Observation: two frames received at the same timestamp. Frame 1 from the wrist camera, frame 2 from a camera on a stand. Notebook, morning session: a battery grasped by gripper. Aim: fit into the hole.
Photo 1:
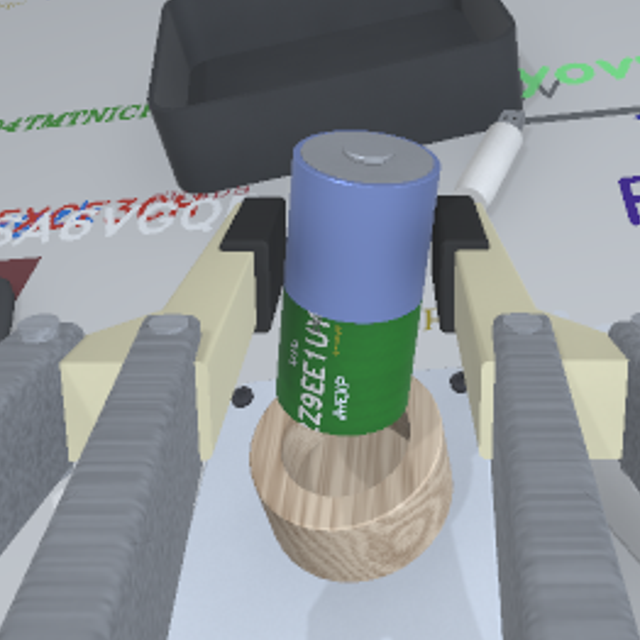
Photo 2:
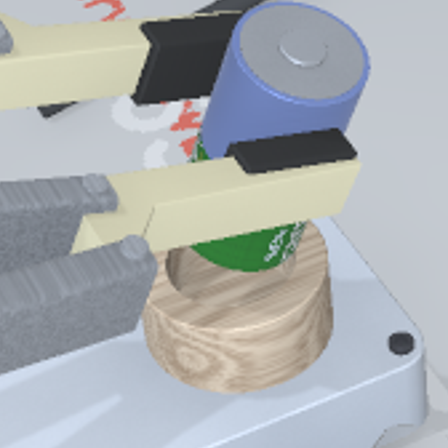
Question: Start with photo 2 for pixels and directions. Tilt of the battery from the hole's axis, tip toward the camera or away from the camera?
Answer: Away
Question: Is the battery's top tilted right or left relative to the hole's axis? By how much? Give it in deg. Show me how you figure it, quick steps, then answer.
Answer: Tip at [236, 221]
50 mm back along its center line: [301, 50]
If it were straight, that would be at [212, 24]
The difference has a component of 85.0 px right
At about 5.45 px/mm, that's 85.0 / 5.45 = 15.6 mm
Its top leans asin(15.6 / 50) = 18° that way, so its tip points left
Answer: Right, 18 degrees
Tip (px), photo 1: [342, 391]
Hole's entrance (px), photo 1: [345, 436]
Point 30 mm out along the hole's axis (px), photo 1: [314, 332]
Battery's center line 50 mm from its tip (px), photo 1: [367, 155]
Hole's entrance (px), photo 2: [230, 260]
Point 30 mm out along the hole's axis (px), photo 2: [216, 149]
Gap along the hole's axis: 11.1 mm
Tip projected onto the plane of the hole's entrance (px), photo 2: [241, 260]
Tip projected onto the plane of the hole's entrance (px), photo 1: [352, 427]
